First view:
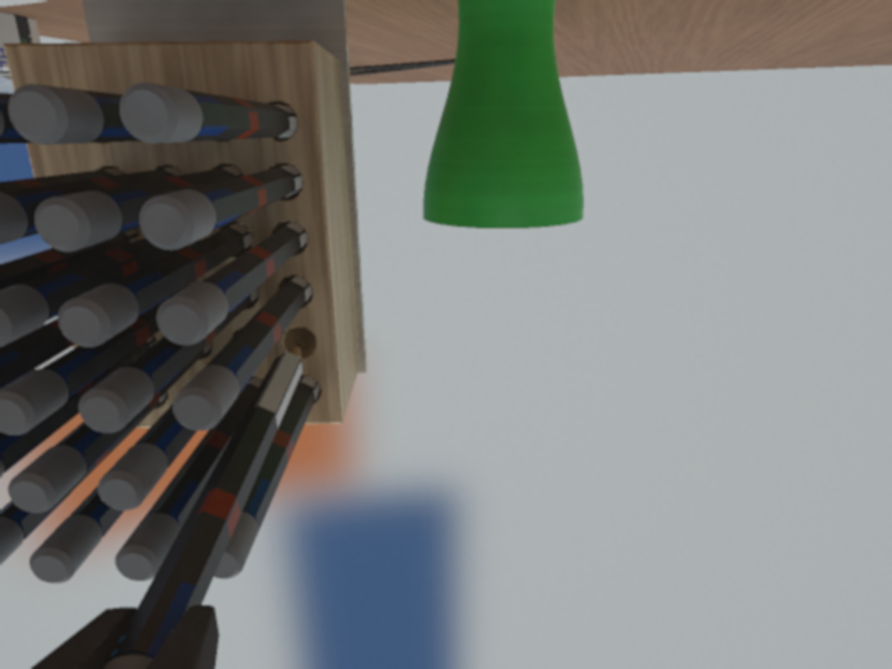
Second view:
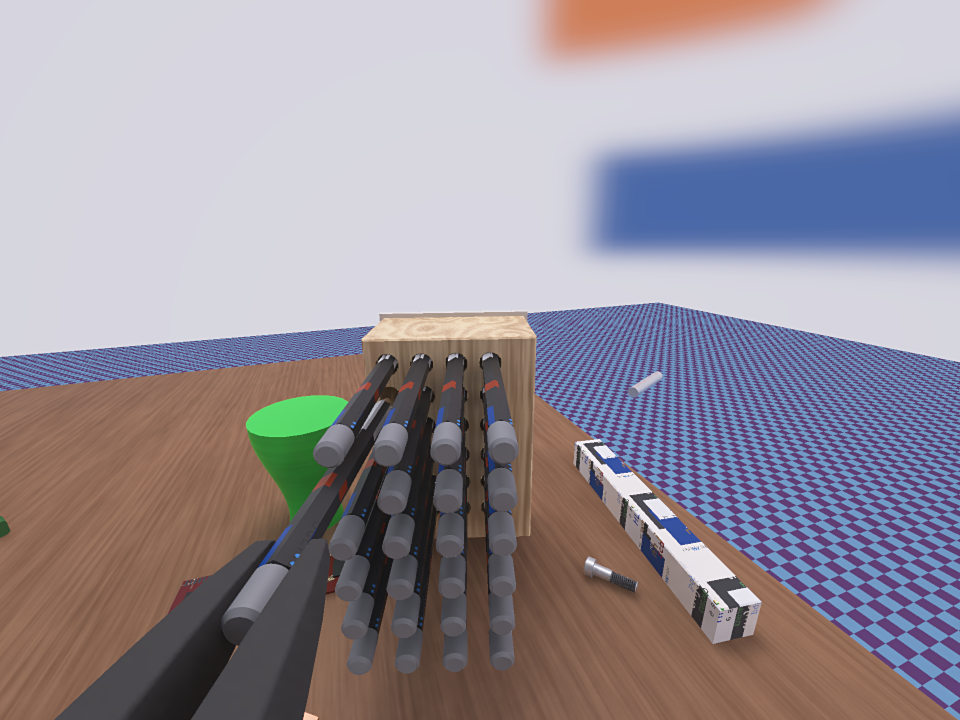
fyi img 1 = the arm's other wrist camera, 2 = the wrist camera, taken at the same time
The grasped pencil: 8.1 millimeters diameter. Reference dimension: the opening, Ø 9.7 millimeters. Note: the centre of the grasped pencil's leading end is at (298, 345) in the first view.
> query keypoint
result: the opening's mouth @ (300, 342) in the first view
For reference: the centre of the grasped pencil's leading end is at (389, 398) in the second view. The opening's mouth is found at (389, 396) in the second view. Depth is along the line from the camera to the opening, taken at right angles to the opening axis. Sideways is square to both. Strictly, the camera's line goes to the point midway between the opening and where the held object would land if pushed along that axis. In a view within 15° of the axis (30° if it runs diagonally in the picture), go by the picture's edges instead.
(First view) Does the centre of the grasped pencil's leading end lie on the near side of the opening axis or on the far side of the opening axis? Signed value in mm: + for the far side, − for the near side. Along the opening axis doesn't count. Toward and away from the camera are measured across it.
0.2
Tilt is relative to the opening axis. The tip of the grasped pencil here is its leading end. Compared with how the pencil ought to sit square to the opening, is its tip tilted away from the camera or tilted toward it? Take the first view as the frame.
Toward it
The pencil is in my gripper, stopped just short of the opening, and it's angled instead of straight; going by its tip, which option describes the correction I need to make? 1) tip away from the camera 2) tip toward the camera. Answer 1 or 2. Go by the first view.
1
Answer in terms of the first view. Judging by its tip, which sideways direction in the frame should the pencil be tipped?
Right
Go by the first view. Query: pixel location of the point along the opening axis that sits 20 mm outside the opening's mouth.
(284, 368)
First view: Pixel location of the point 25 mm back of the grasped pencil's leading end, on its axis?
(278, 384)
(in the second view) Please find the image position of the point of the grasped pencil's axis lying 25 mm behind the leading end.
(376, 419)
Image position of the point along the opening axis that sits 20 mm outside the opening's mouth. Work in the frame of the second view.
(380, 415)
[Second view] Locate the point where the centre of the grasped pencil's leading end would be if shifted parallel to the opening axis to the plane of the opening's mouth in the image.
(390, 396)
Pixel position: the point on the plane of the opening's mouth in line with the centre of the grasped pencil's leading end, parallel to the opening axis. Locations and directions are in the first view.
(299, 343)
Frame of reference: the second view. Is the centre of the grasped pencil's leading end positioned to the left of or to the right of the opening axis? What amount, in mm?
0.1 mm right
